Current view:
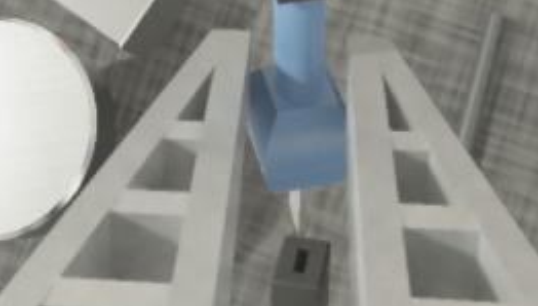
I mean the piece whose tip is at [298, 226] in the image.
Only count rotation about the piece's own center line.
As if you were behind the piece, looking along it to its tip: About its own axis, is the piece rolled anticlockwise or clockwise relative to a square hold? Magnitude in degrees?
16 degrees anticlockwise
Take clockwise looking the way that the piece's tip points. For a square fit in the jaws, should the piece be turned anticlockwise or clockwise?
clockwise
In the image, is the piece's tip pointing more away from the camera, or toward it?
away
